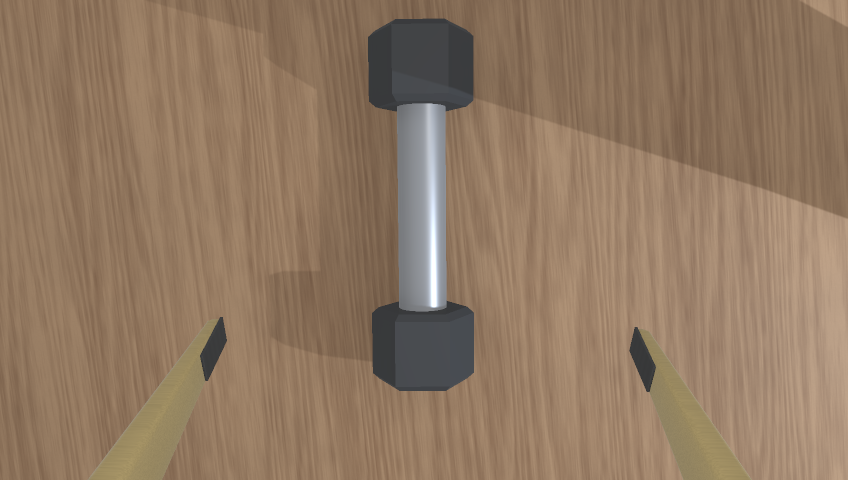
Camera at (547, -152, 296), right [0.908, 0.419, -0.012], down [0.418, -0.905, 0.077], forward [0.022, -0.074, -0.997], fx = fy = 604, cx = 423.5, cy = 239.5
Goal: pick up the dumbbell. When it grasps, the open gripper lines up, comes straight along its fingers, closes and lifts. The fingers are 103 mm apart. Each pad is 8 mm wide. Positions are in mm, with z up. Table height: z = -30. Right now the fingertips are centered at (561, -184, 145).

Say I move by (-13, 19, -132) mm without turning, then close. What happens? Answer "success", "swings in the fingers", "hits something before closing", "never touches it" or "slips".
never touches it
